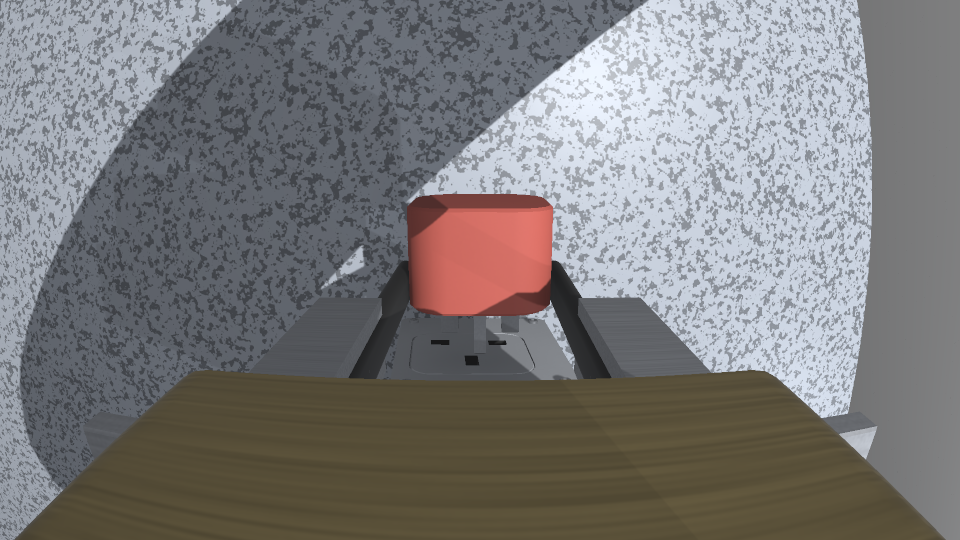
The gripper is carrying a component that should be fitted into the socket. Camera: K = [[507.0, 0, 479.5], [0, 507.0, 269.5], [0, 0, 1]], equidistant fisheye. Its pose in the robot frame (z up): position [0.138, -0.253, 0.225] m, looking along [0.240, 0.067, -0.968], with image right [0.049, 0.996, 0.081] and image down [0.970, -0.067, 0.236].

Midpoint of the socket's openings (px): [470, 352]
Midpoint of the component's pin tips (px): [480, 341]
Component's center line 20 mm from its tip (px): [480, 286]
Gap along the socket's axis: 7.2 mm
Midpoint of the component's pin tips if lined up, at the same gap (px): [470, 333]
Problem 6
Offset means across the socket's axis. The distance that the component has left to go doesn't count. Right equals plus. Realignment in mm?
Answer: -3.3 mm
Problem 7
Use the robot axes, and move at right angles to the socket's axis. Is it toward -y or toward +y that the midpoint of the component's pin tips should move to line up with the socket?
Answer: -y
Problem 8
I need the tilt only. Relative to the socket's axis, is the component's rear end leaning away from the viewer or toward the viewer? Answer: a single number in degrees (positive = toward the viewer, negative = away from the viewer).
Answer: 1
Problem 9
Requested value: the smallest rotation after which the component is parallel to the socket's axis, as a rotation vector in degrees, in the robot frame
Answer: [0, -1, -2]
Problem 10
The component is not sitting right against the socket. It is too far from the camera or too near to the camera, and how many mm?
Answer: Too near to the camera, by 6.9 mm.
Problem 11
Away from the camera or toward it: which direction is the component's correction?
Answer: Away from the camera.
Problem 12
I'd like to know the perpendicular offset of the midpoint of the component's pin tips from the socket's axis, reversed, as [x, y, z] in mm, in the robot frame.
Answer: [-0.2, -2.7, -7.1]
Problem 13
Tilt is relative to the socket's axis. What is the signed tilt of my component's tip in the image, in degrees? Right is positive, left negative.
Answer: 2°
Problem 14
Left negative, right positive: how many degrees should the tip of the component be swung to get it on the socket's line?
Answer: -2°
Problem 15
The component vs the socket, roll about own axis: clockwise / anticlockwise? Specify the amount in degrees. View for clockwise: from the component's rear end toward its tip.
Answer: 5 degrees clockwise
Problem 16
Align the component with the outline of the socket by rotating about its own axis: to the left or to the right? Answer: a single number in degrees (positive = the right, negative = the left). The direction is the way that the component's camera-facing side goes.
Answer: 5
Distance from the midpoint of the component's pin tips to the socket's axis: 7.6 mm
